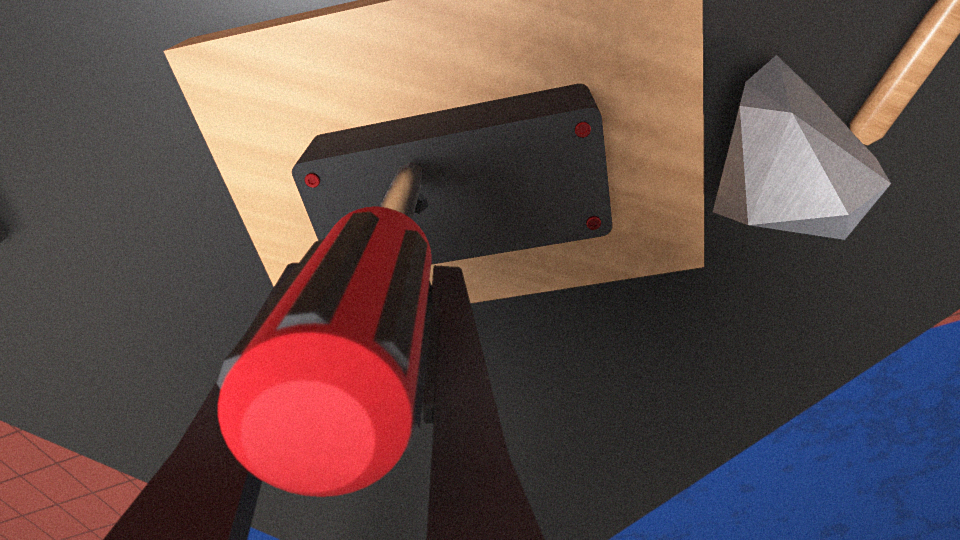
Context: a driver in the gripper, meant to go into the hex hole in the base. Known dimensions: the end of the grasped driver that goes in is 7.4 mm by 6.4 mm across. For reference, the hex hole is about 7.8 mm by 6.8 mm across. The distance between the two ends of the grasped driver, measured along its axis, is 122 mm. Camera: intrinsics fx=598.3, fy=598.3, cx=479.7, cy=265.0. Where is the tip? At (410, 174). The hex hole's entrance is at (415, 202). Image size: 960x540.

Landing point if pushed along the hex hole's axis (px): (412, 169)
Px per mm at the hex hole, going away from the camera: 3.0
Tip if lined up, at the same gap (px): (414, 207)

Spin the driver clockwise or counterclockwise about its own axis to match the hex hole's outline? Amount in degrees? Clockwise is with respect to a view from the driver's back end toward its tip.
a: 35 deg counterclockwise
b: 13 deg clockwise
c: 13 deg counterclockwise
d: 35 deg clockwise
c

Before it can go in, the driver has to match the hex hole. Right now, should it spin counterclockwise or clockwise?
counterclockwise
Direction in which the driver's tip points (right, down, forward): [-0.04, -0.33, 0.94]
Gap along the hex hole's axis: 3.2 mm

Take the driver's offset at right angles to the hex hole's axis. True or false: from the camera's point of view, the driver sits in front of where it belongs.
True

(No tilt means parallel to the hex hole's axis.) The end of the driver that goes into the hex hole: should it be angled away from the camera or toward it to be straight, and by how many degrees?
Toward the camera, 13°

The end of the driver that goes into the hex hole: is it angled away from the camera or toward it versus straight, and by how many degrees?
Away from the camera, 13°
